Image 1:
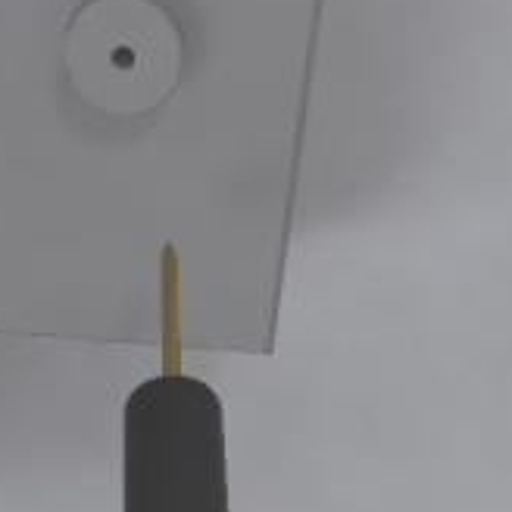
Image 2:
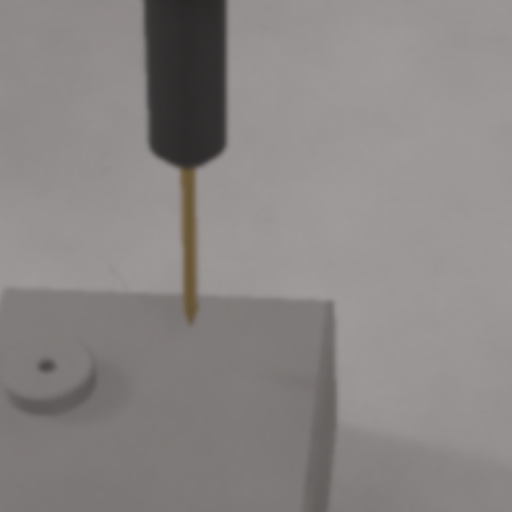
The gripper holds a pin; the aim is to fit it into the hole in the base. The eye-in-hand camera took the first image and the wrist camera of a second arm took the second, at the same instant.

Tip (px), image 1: [168, 242]
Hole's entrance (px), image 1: [123, 59]
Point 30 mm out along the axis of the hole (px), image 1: [104, 208]
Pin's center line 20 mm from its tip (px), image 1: [171, 354]
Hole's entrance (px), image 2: [47, 364]
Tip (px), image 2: [191, 326]
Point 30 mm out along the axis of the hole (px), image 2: [15, 187]
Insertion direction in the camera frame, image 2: [0.03, 0.77, 0.64]
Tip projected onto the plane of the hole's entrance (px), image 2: [192, 339]
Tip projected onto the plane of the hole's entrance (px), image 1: [169, 230]
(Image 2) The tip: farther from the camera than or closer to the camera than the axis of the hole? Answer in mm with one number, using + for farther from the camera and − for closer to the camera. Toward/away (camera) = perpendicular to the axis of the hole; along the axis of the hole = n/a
+1
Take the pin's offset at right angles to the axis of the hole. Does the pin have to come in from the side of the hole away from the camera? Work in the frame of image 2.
Yes
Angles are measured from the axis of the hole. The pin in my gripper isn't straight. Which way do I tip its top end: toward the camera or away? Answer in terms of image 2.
Toward the camera.
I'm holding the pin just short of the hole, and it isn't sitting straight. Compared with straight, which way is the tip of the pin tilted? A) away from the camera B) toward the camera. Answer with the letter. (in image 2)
B
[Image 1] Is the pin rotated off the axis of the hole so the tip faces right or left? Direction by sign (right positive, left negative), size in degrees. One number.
-3
